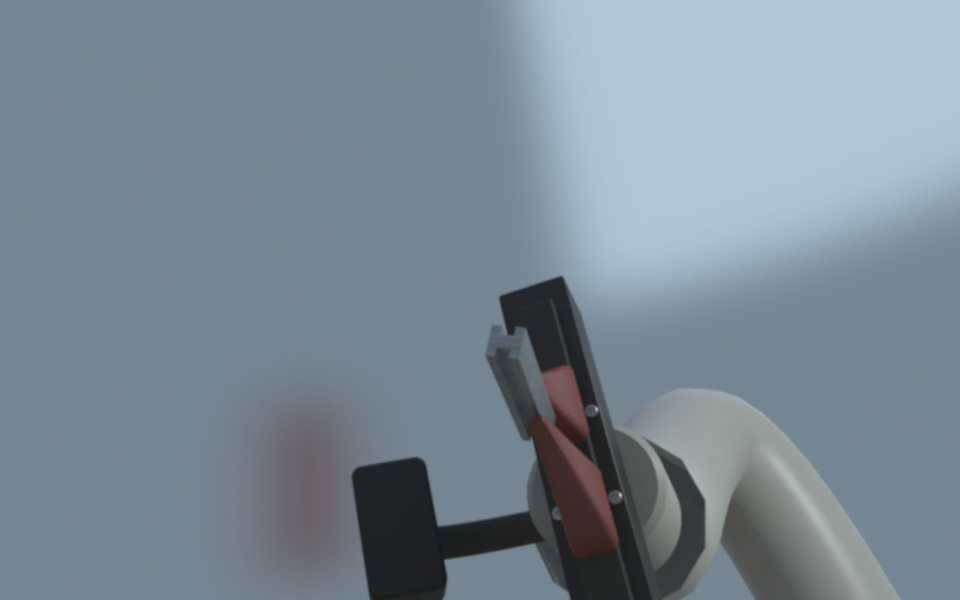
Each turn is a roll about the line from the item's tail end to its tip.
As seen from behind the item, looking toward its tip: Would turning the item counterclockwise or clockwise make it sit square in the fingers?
clockwise

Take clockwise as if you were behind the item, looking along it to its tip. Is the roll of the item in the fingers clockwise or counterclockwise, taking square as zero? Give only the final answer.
counterclockwise

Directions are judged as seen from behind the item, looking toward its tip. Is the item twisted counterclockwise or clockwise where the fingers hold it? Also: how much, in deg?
counterclockwise, 23 degrees

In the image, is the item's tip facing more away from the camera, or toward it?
toward
